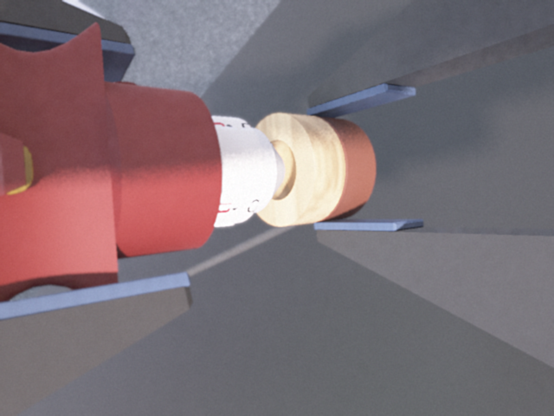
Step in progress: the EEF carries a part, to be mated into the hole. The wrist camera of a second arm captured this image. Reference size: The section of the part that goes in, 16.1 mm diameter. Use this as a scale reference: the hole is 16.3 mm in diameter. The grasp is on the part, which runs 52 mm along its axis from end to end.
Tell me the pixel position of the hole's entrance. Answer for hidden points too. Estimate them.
[276, 170]

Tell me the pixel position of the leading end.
[273, 170]

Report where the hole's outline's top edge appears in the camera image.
[275, 139]

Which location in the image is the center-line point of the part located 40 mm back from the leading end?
[55, 172]

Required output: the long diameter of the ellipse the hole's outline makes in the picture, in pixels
61 px

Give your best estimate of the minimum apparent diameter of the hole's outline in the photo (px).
38 px

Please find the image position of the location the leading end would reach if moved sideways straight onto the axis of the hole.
[210, 171]

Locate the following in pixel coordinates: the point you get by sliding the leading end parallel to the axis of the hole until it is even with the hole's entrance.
[343, 169]

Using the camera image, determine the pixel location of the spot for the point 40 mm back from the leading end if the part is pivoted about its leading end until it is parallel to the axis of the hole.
[55, 173]

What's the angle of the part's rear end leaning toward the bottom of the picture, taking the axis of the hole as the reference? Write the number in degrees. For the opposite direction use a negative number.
0

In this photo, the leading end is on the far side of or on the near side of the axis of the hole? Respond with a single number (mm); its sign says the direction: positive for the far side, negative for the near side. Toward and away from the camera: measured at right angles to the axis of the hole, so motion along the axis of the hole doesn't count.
-24.0

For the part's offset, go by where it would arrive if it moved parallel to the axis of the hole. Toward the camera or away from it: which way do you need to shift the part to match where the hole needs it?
Away
